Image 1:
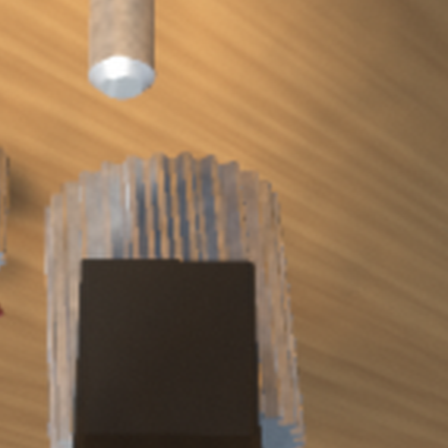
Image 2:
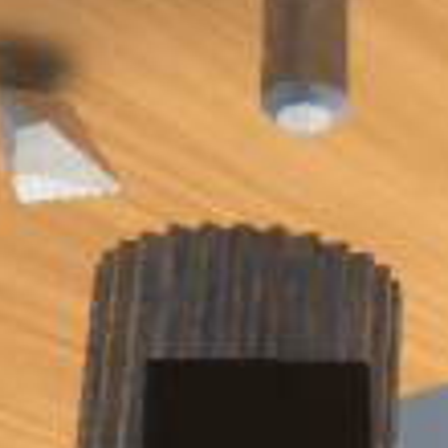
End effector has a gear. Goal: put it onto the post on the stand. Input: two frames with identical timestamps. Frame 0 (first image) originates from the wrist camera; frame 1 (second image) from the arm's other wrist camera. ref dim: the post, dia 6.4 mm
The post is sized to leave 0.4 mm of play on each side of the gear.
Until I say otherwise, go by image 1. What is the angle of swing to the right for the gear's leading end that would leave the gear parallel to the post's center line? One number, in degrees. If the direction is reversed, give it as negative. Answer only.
3
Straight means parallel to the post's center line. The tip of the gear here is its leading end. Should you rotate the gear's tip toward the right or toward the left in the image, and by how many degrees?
Toward the right, 3°
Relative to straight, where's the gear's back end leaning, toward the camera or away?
It's leaning toward the camera.
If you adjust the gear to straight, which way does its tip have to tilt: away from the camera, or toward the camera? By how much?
Toward the camera, 3 degrees
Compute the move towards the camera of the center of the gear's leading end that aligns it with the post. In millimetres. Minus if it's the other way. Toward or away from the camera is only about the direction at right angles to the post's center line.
0
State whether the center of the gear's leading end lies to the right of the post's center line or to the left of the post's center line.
Right
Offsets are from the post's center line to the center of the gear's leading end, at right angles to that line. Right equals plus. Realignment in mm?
-4 mm
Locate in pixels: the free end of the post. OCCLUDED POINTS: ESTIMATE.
[121, 87]
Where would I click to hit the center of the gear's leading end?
[162, 214]
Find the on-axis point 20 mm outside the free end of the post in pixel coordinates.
[122, 279]
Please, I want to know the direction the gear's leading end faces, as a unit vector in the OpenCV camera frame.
[-0.07, -0.89, 0.45]
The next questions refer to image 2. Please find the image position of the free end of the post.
[304, 118]
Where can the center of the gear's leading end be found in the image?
[248, 286]
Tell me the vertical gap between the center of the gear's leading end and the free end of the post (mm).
14 mm
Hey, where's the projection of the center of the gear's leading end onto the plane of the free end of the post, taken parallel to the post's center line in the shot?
[253, 116]
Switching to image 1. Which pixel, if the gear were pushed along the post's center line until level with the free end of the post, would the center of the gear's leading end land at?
[160, 88]
